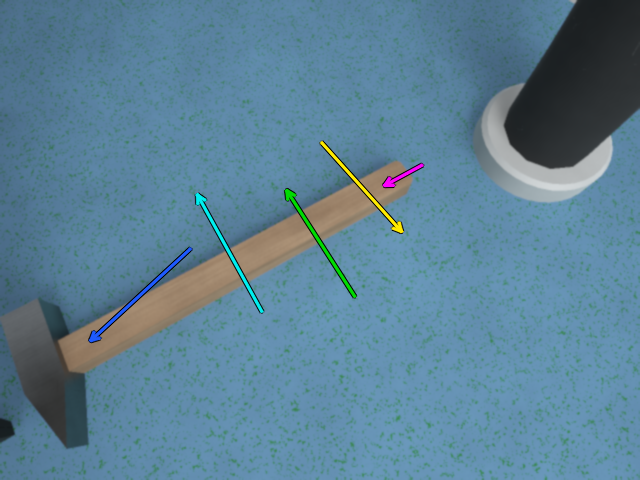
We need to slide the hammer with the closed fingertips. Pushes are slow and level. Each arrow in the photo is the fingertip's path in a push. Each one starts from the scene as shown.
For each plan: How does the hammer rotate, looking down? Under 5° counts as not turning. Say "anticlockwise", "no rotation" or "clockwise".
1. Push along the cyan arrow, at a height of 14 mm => anticlockwise
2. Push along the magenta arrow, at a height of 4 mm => no rotation
